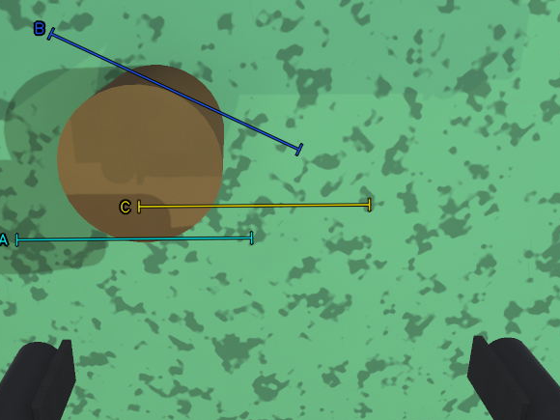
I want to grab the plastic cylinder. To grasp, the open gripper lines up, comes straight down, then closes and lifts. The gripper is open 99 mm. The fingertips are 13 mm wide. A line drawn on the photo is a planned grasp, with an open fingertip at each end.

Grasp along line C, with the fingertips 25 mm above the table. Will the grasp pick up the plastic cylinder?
No
